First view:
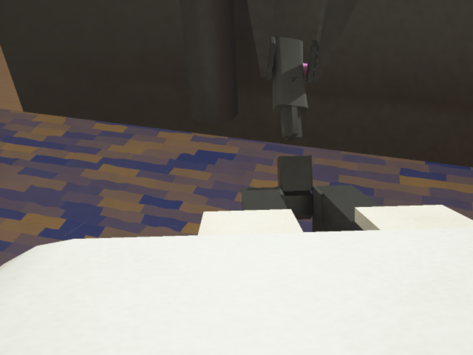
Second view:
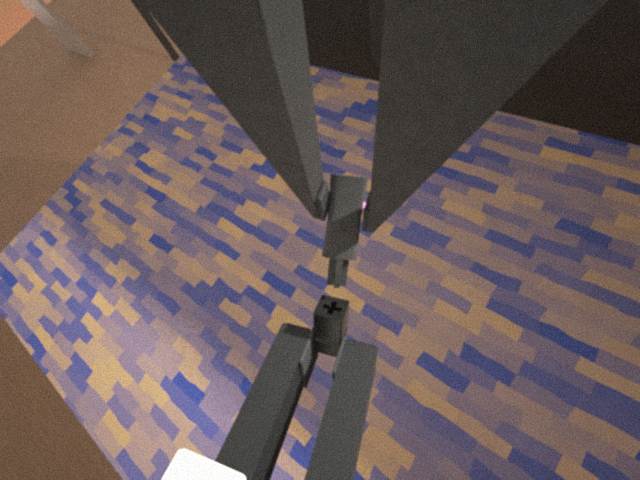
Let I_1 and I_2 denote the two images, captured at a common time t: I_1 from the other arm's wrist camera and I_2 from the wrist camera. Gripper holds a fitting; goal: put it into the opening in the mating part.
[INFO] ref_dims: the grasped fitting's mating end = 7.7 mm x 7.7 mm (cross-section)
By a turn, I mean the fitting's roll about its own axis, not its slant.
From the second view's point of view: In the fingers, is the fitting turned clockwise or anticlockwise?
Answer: Anticlockwise
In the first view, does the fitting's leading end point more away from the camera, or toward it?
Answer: Toward
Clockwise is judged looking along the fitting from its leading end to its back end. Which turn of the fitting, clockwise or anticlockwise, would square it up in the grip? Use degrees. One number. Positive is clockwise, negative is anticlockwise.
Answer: -15.9
